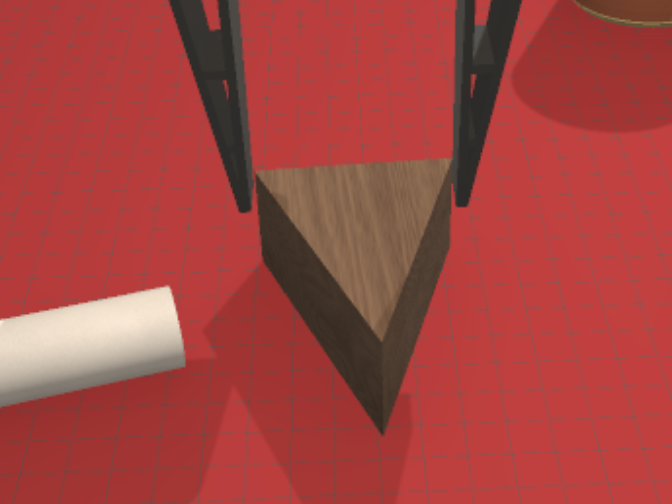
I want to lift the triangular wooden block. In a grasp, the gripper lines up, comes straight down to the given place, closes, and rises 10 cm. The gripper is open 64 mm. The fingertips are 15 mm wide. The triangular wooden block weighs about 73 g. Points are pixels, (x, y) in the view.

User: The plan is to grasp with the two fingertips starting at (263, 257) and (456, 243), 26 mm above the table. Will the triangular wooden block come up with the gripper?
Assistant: Yes.
